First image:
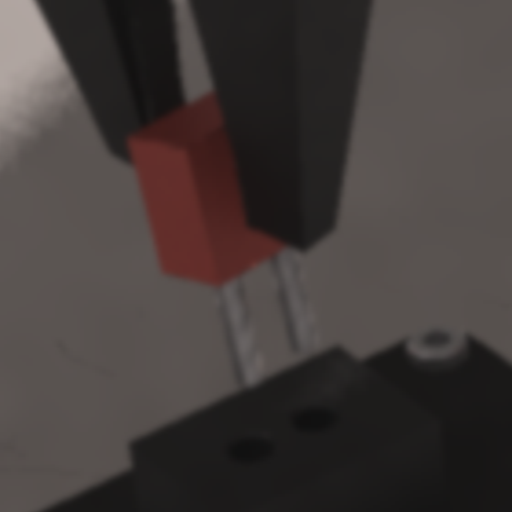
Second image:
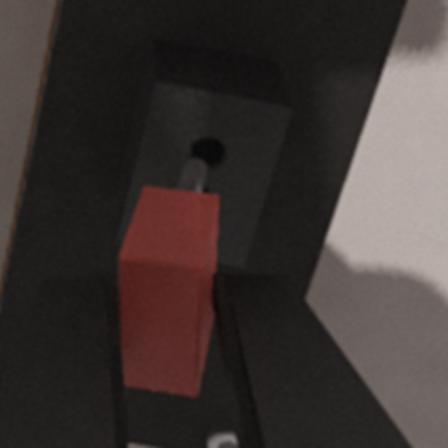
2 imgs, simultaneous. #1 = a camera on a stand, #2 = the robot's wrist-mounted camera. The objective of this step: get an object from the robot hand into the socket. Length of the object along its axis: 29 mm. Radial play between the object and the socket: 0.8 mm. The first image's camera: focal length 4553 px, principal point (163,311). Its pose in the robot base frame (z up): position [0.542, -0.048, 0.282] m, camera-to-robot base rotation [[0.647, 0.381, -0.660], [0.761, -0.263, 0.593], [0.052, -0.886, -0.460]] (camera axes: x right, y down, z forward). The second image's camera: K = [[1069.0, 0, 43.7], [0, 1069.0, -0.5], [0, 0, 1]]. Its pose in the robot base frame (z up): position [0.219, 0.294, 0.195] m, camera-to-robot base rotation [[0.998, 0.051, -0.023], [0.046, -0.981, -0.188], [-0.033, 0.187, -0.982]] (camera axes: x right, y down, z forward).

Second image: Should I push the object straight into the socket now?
Not yet. Swing the object's back end 11 degrees right and 4 degrees farther from the camera, pivoting on its leading end. Twist it 12 degrees clockwise, as seen from its back end. Move the object 1 mm right and 2 mm farther from the camera. Then push it straight in.
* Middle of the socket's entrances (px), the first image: (283,431)
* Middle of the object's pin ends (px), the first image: (277,362)
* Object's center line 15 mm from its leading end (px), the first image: (246,233)
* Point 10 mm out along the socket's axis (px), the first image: (272,353)
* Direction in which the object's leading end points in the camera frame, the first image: [0.23, 0.89, 0.40]
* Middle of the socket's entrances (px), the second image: (201,177)
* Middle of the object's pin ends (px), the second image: (194,195)
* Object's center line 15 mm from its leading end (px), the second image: (177,257)
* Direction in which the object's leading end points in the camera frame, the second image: [0.26, -0.34, 0.90]
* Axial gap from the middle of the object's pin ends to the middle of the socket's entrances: 7 mm
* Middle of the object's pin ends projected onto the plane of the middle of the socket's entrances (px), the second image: (191,167)
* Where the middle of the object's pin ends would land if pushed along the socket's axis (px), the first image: (285,418)
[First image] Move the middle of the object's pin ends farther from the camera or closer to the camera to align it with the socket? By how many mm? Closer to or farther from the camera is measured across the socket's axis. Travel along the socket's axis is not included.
2 mm closer
